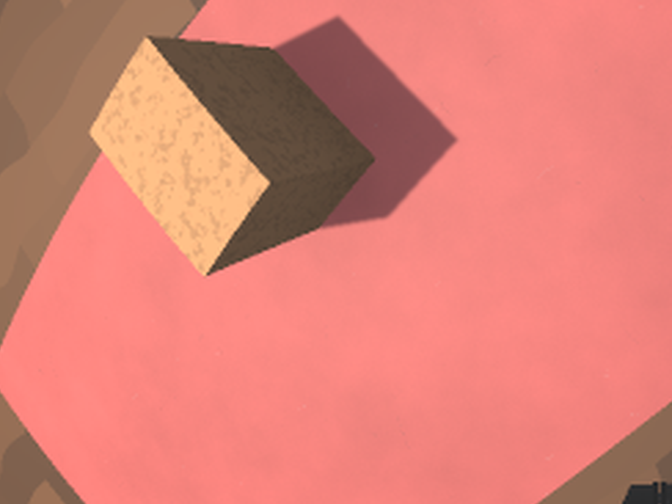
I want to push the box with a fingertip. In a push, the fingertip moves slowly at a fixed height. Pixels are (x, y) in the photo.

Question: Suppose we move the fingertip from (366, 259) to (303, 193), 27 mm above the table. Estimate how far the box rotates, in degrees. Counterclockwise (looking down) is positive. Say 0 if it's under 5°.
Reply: 0
